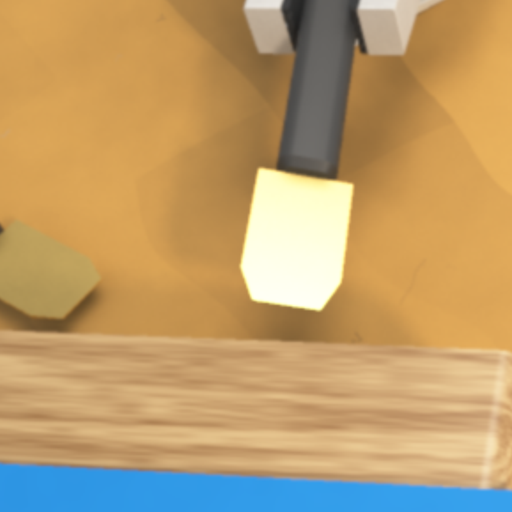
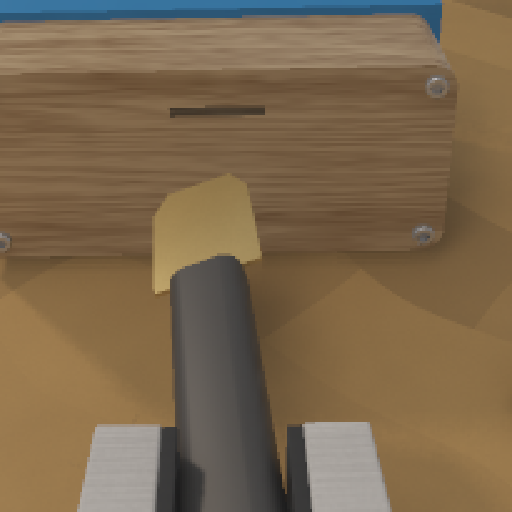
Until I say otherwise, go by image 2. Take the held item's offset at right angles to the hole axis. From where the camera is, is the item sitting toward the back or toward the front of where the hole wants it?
back
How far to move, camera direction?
6.8 mm toward the camera.
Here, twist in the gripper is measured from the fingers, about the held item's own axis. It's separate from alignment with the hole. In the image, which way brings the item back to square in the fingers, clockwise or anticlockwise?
clockwise
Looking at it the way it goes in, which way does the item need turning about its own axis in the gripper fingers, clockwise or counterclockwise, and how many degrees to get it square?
19° clockwise
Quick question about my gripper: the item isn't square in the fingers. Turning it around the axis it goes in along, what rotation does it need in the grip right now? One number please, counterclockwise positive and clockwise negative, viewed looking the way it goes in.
-19°
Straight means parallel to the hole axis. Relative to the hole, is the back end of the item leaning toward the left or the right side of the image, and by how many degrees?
Toward the right side, 4 degrees
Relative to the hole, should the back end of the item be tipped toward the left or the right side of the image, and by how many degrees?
Toward the left side, 4 degrees
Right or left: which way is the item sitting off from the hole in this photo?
left
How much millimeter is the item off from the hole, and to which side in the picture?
4.1 mm to the left
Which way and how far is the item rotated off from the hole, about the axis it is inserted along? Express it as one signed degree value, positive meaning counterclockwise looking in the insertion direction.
+19°
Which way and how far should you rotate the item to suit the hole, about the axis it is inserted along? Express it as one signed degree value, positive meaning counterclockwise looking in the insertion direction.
-19°
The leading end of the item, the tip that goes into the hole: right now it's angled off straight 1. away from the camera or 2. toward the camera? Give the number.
1
